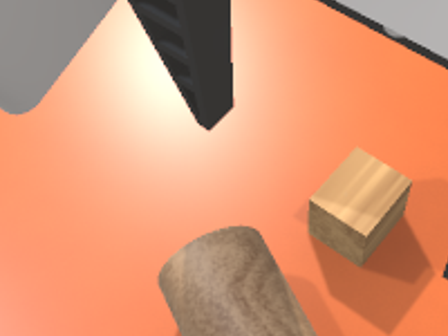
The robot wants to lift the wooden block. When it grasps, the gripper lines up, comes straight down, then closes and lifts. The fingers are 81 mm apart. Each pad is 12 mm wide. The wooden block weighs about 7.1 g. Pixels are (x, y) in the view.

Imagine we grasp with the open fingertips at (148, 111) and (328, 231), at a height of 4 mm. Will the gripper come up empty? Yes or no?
Yes
